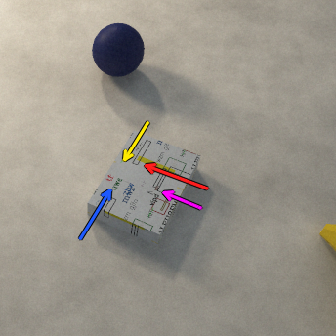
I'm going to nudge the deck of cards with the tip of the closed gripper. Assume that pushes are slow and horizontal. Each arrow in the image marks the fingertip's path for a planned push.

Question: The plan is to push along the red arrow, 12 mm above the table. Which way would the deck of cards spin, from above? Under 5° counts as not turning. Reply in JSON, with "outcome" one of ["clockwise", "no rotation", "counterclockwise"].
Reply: {"outcome": "counterclockwise"}
